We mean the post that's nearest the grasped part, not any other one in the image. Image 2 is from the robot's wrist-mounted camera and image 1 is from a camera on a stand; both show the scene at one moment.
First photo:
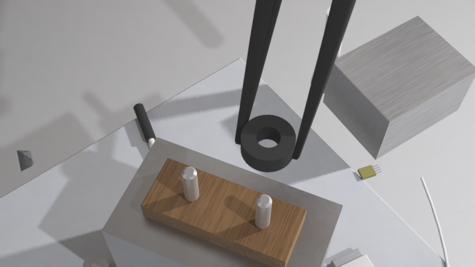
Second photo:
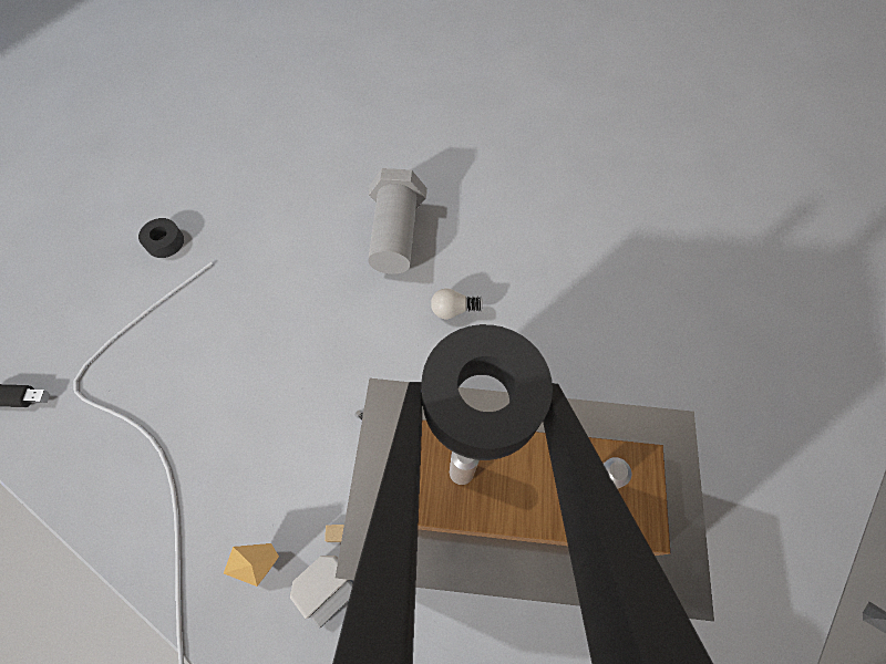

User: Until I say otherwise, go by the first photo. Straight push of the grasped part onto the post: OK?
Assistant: Yes. It's lined up and straight, so guide it straight on.

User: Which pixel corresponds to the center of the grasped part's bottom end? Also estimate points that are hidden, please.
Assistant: (267, 149)

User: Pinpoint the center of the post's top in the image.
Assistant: (264, 200)

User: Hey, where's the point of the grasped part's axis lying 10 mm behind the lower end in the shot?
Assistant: (268, 139)

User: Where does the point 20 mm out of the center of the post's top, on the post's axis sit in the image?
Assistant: (265, 184)

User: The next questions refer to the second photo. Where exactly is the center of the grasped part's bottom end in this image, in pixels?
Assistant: (482, 400)

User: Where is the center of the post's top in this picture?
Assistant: (466, 454)

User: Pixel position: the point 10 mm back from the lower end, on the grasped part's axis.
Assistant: (486, 386)

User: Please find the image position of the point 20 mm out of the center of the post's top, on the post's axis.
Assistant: (469, 440)

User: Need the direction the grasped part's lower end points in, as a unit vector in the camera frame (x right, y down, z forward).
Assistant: [-0.01, 0.42, 0.91]

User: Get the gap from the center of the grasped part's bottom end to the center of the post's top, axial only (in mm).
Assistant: 60.3 mm

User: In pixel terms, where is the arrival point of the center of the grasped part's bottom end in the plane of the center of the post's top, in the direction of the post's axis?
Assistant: (468, 453)

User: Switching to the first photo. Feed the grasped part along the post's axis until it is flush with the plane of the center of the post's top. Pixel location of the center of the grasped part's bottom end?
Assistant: (263, 200)
